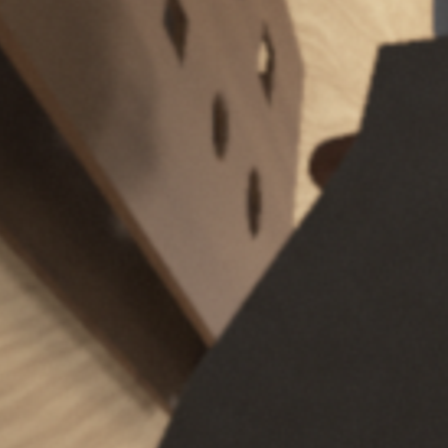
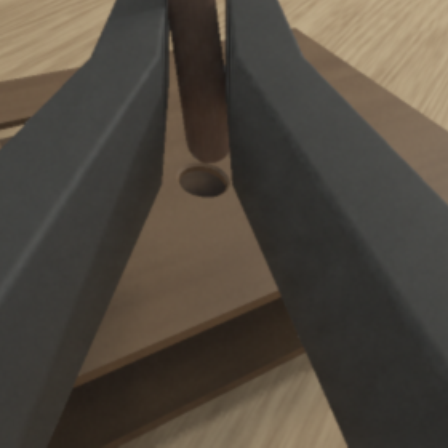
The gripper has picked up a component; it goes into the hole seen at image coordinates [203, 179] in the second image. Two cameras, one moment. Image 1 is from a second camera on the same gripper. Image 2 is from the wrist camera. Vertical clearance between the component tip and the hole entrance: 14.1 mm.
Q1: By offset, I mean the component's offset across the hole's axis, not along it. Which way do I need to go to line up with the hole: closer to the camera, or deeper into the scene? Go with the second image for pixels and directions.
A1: Deeper into the scene.
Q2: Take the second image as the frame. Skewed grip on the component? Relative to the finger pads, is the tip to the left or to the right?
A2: Right
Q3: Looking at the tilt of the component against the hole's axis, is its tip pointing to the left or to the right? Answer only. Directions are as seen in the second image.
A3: Right
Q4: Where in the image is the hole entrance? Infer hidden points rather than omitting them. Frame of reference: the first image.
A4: (220, 125)
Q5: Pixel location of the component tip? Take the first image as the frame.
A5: (309, 173)
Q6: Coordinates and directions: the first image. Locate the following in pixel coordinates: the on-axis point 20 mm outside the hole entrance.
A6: (365, 122)
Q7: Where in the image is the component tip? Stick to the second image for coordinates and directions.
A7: (212, 158)
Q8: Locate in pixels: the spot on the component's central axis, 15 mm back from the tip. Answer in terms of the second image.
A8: (201, 77)
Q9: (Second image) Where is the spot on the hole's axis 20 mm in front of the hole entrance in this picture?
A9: (216, 84)
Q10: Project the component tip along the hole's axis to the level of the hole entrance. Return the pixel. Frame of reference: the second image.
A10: (202, 230)
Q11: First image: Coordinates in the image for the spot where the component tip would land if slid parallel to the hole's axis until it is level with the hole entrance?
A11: (199, 174)
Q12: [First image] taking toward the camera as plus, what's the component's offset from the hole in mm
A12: +11.8 mm
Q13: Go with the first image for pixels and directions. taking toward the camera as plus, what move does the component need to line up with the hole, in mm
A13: -11.8 mm
